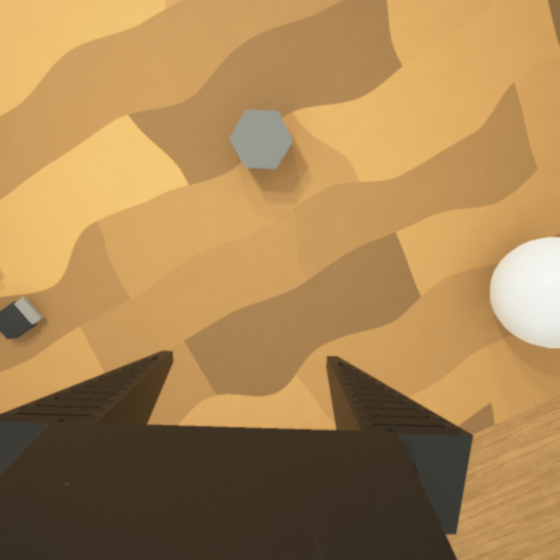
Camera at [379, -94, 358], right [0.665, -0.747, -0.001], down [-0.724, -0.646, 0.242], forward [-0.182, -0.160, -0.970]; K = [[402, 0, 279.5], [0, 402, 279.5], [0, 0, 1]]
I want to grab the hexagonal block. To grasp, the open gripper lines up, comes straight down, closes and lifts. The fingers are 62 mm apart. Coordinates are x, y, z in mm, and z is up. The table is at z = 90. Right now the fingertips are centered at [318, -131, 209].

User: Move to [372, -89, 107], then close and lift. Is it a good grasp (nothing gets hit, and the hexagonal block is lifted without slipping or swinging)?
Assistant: No

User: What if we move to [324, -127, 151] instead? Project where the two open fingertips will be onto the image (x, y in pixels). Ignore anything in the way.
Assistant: [202, 298] and [316, 302]

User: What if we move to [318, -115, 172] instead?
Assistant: [167, 302] and [294, 306]

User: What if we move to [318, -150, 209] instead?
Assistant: [208, 383] and [359, 387]

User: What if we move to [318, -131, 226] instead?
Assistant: [160, 377] and [331, 382]

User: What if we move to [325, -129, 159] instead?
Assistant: [202, 303] and [321, 307]

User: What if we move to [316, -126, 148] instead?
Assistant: [192, 304] and [305, 308]

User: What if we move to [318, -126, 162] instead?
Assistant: [187, 310] and [308, 314]

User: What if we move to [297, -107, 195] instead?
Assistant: [107, 340] and [249, 345]
